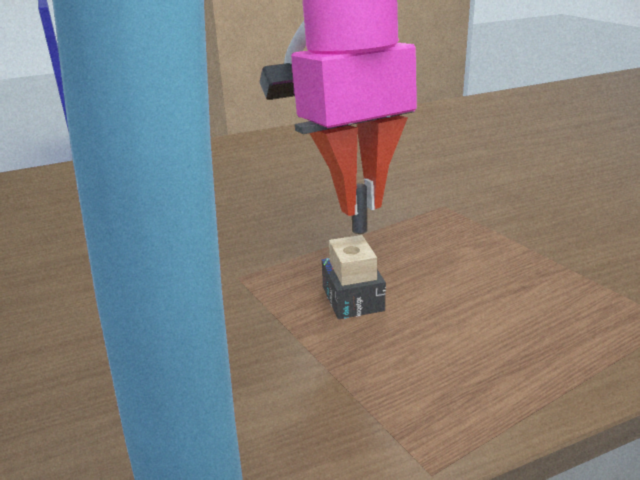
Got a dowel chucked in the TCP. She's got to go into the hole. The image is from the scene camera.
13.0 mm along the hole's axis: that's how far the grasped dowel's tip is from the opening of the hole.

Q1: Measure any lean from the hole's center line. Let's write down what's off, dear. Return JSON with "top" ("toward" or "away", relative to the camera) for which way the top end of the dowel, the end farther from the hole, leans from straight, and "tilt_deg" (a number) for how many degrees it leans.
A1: {"top": "away", "tilt_deg": 13.8}

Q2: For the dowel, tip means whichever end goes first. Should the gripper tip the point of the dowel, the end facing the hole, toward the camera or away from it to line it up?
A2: Away from it
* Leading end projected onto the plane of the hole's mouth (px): [359, 245]
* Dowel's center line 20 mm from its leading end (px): [359, 210]
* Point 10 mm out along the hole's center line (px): [351, 240]
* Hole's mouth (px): [351, 250]
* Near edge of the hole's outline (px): [351, 254]
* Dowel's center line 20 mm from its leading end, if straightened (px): [359, 212]

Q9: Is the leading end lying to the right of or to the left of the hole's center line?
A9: Right
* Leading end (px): [359, 232]

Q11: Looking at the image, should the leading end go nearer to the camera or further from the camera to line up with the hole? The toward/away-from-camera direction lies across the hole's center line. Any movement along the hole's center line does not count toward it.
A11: Nearer

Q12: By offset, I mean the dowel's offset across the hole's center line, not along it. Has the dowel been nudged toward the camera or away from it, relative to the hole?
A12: Away from it
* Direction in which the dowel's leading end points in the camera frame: [0.02, 0.97, 0.25]
